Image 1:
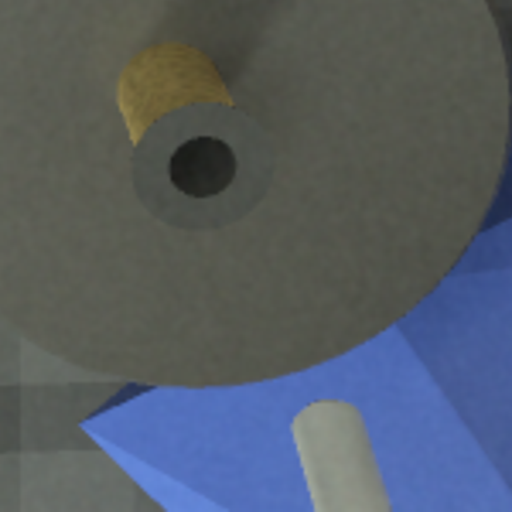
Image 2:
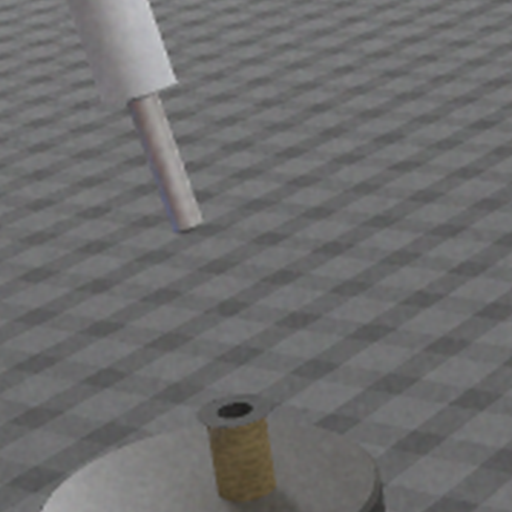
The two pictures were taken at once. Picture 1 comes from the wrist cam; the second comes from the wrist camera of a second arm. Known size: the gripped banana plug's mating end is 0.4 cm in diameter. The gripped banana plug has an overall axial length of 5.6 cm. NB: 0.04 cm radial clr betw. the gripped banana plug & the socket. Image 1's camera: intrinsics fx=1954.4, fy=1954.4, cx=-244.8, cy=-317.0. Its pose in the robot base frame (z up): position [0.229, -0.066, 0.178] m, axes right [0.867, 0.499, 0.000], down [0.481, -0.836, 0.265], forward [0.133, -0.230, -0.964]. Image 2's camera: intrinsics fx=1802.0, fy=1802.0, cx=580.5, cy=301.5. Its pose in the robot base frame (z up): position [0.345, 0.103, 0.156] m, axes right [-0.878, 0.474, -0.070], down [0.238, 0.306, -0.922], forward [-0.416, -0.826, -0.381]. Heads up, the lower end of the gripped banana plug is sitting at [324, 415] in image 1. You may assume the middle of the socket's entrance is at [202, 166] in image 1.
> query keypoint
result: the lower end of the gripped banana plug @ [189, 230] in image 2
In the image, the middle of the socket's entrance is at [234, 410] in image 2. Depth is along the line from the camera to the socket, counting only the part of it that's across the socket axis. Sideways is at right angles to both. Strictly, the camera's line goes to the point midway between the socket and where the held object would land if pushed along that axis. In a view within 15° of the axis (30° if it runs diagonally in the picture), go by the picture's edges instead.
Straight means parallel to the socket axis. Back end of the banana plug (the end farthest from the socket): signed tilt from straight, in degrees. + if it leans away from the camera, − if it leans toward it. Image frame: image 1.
14°

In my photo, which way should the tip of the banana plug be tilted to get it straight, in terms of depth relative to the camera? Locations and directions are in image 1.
Away from the camera

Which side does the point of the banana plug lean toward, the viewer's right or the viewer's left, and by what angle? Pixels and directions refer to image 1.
The viewer's right, 6°

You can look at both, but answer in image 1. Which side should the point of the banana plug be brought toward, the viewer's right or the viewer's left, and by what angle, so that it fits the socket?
The viewer's left, 6°

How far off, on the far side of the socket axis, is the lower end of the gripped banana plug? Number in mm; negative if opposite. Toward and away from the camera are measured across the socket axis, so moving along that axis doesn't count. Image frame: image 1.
2
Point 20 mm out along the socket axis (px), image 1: [276, 336]
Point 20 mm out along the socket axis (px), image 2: [212, 269]
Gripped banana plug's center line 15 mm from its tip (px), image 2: [148, 116]
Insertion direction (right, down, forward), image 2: [0.07, 0.92, 0.38]
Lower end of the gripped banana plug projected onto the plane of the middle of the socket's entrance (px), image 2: [219, 413]
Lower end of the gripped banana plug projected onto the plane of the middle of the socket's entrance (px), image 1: [221, 185]
